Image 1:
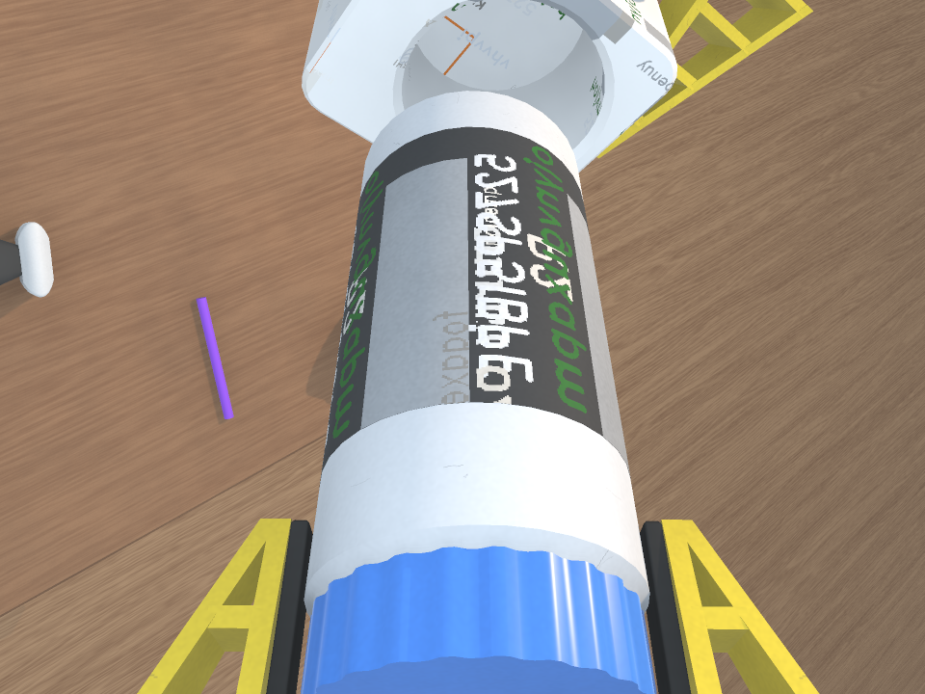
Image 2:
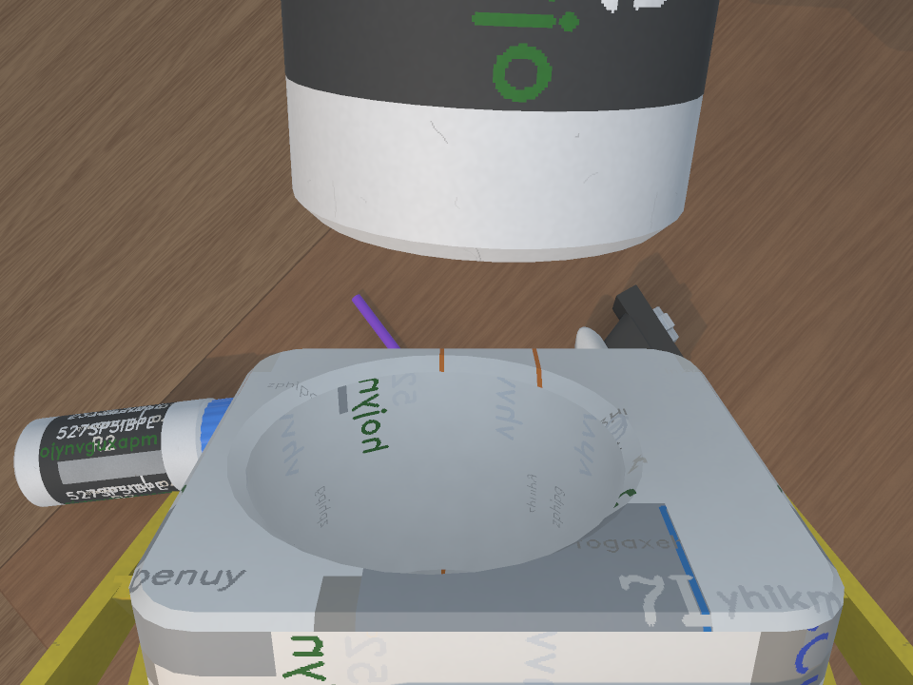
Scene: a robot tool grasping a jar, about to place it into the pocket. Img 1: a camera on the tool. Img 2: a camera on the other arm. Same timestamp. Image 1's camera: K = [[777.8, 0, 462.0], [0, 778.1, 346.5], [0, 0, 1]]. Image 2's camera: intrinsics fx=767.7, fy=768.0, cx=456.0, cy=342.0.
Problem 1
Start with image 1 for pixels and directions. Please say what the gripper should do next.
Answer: Swing the jar's tail end 3.3° away from the camera, pivoting on its leading end. Move the jar 8 mm right. Then slide it straight in.
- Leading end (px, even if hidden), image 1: (470, 182)
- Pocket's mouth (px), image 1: (503, 101)
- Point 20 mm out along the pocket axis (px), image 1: (506, 154)
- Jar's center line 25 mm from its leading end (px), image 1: (471, 261)
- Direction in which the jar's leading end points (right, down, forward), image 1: [0.00, -0.74, 0.67]
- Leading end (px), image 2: (486, 202)
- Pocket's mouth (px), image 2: (436, 438)
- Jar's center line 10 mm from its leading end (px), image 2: (491, 116)
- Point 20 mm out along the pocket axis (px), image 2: (434, 292)
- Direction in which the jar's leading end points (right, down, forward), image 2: [-0.03, 0.90, 0.44]
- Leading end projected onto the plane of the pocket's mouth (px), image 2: (483, 419)
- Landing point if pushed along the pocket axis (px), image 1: (469, 101)
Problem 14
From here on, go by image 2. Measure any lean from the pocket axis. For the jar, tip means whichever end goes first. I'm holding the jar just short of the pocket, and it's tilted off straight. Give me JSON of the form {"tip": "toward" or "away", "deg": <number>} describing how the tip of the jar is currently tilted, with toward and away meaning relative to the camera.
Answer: {"tip": "away", "deg": 2.6}
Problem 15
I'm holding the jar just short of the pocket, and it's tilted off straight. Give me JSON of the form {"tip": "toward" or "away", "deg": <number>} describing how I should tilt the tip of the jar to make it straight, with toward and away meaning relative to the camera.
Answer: {"tip": "toward", "deg": 2.6}
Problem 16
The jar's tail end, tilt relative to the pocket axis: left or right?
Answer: Right
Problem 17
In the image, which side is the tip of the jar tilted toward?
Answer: Left
